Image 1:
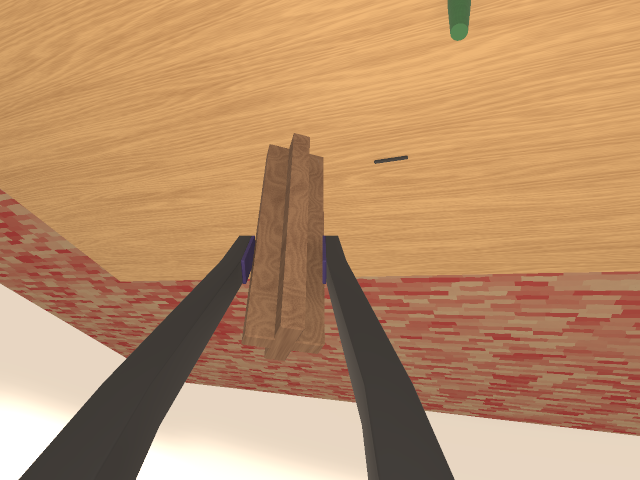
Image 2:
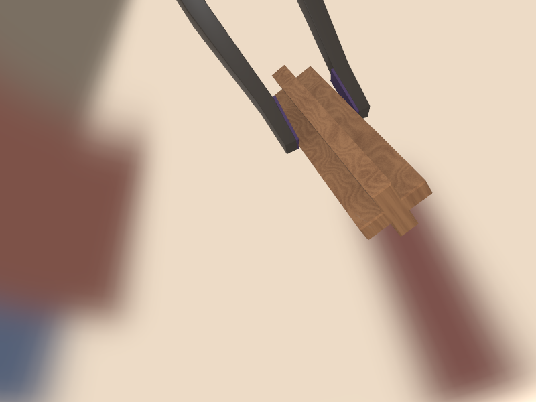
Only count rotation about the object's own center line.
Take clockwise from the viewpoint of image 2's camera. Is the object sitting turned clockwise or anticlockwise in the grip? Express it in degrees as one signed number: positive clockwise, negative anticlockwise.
-17
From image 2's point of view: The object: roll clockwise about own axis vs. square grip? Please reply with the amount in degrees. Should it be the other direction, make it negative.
-17
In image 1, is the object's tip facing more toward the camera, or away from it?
away
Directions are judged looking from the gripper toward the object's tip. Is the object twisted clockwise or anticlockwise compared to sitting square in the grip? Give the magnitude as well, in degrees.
clockwise, 17°
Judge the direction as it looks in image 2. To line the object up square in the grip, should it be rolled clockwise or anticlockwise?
clockwise
